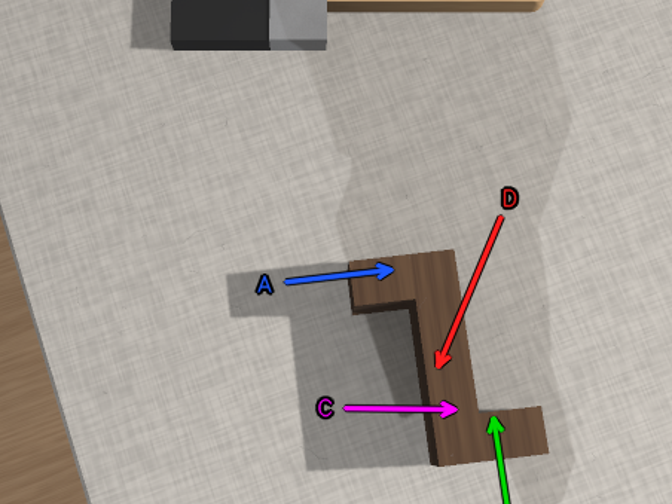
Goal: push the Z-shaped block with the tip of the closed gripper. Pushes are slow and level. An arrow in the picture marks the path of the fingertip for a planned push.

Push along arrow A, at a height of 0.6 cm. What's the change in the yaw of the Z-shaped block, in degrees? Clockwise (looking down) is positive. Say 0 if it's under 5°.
18
